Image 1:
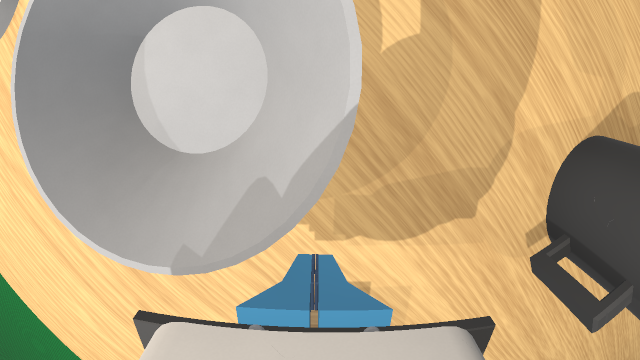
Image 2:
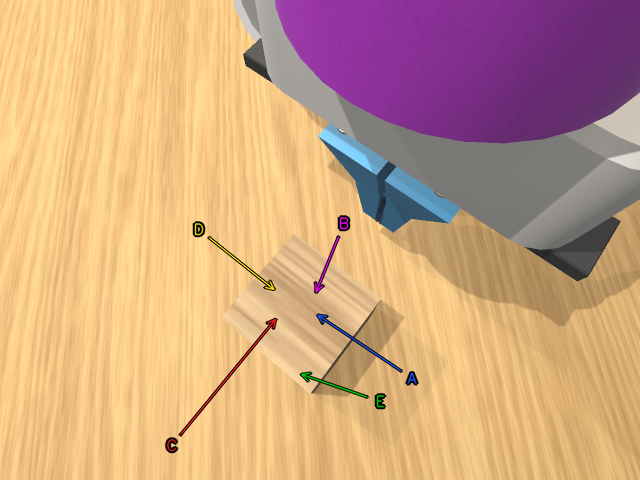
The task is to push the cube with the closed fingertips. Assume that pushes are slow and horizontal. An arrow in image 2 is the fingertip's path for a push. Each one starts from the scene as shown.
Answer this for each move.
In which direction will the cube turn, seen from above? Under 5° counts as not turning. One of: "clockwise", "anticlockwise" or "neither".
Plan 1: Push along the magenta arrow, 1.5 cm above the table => neither
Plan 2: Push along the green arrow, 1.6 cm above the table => clockwise
